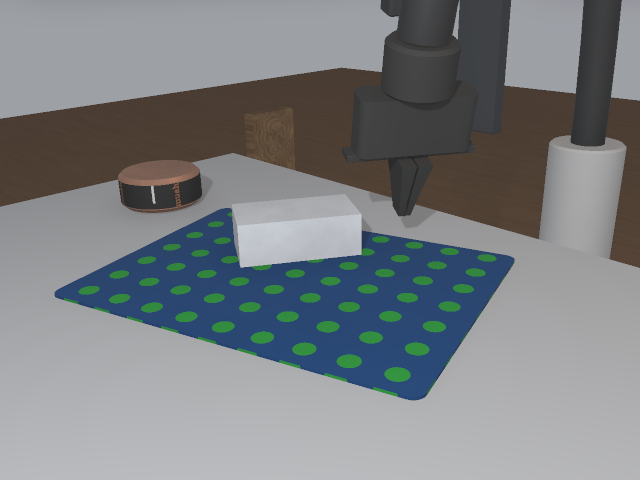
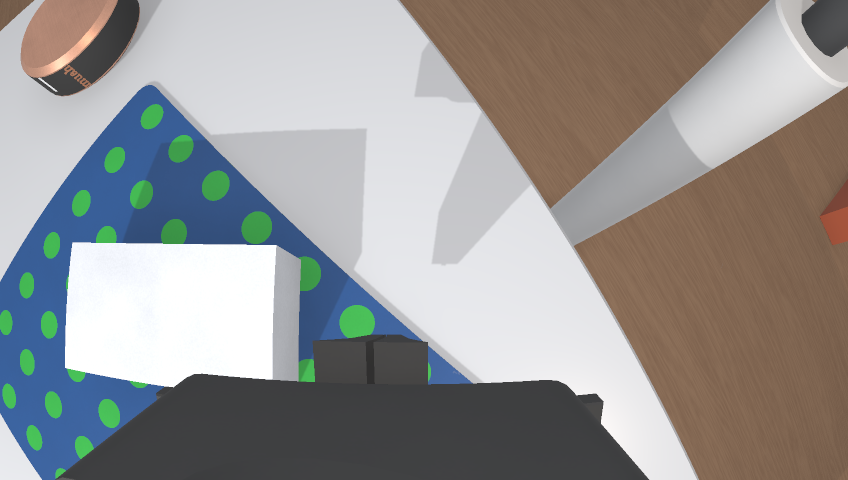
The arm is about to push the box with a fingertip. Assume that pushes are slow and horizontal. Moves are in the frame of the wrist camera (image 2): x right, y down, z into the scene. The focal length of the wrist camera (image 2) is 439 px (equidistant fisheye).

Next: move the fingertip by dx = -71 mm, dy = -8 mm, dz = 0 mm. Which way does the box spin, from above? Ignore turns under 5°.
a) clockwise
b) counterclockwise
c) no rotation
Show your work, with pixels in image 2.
The push goes from [386, 355] to [207, 325].
In image 2, it goes mostly left.
The center of mass is at [176, 315]. Projected to the push's height, it's at [163, 314].
The push's line passes through the center of mass.
Pushing left, through the center of mass, slides it with almost no turn.
Answer: c

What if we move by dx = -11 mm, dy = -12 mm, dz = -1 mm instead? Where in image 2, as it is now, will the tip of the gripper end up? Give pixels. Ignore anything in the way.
[354, 324]

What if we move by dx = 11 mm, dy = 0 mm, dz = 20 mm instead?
[417, 343]

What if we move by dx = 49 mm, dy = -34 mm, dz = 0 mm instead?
[522, 262]
